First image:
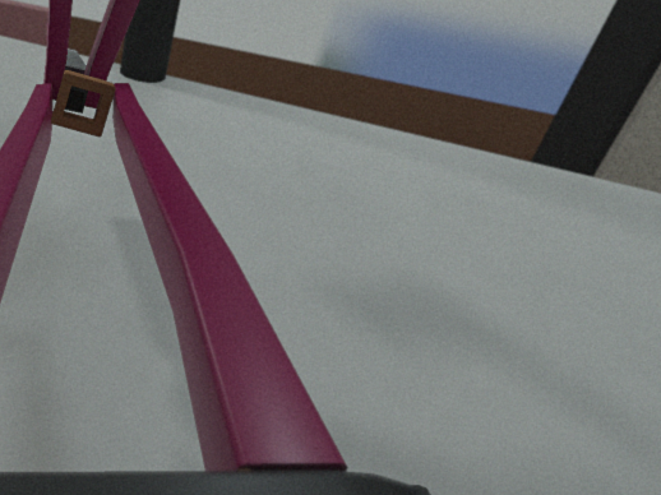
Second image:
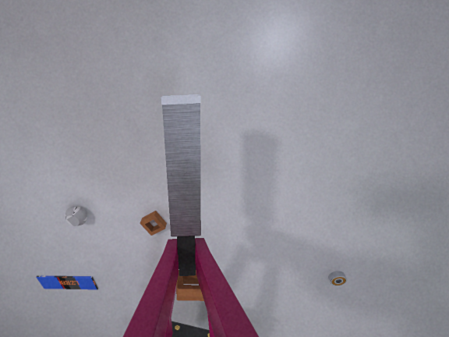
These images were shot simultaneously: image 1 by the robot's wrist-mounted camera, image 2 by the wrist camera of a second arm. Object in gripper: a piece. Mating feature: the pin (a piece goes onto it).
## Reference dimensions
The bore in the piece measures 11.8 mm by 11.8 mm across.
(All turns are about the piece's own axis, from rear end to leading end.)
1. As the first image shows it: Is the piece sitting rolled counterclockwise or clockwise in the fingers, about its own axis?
Clockwise

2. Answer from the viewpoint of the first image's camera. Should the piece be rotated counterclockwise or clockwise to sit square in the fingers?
Counterclockwise

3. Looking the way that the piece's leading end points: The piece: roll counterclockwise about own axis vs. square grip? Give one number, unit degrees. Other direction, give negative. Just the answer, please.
-16
